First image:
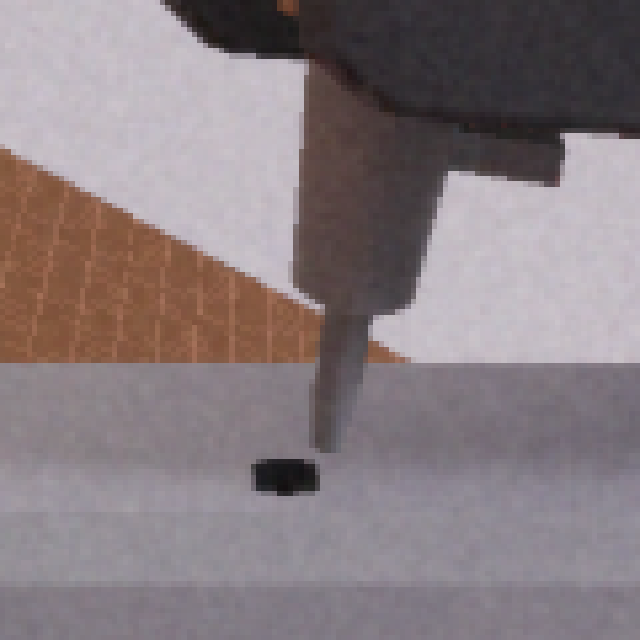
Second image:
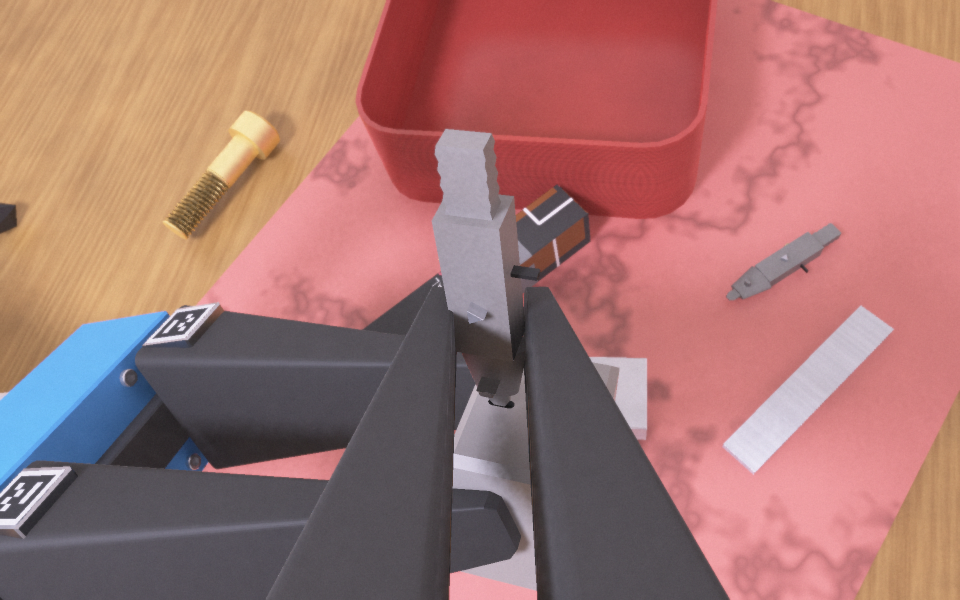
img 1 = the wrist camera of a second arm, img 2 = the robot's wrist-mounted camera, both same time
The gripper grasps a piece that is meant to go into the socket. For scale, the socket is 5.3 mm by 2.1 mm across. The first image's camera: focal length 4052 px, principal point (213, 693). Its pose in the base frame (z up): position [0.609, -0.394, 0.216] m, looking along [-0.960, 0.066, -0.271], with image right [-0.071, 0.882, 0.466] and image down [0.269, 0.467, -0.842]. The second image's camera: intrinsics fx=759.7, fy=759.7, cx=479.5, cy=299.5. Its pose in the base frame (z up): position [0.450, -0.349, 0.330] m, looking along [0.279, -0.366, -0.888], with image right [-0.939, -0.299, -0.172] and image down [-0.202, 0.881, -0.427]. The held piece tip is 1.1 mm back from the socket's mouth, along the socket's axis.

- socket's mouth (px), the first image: (285, 476)
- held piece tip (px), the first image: (326, 442)
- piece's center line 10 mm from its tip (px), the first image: (378, 134)
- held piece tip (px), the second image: (499, 403)
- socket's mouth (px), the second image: (501, 403)
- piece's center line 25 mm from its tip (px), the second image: (487, 315)
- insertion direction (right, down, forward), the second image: [0.01, 0.79, 0.61]
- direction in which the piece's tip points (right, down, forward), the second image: [0.10, 0.70, 0.71]
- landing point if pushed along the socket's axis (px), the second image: (499, 407)
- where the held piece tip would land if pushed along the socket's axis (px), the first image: (326, 476)
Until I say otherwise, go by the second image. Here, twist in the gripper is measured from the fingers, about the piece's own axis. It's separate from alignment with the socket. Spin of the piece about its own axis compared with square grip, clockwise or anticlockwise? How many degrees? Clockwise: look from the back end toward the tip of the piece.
18 degrees clockwise
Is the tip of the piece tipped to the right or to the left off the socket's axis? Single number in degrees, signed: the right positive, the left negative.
5
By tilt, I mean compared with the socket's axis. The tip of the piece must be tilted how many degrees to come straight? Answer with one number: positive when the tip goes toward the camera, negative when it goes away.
+8°
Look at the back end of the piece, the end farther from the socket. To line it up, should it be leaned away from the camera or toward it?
Away
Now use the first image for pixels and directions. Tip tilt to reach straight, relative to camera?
3° toward the camera.
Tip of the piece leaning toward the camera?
No
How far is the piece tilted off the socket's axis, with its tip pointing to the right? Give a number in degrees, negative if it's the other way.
-9
